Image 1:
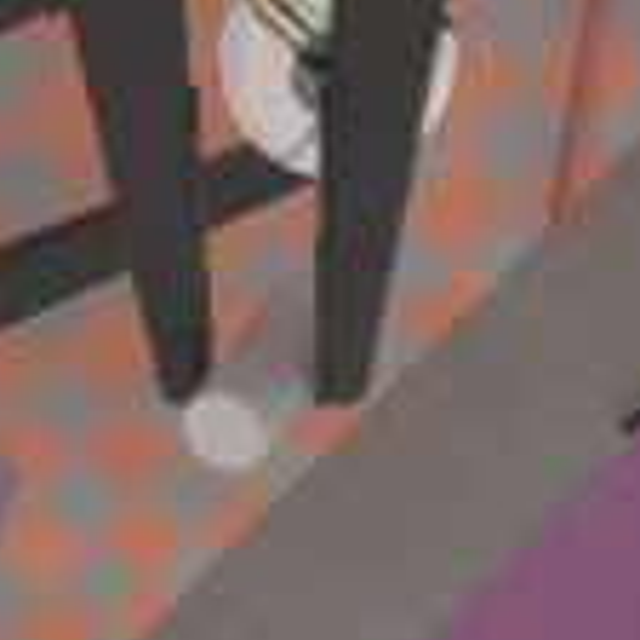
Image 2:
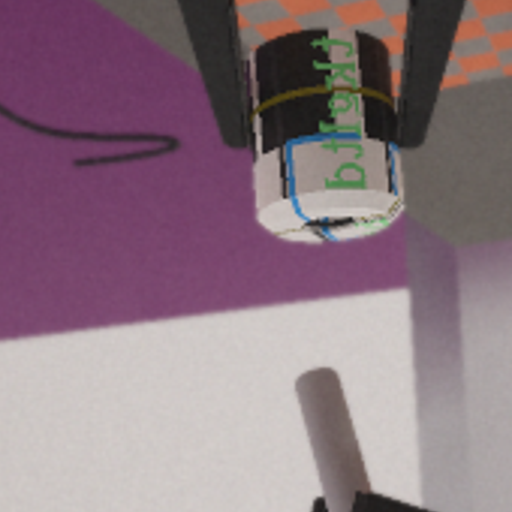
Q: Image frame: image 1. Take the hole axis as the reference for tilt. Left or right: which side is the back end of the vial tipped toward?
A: Left

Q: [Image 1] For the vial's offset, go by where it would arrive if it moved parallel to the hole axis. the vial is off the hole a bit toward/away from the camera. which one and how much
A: away, 5.7 mm

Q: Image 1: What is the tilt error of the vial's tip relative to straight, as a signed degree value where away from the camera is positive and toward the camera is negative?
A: +2°
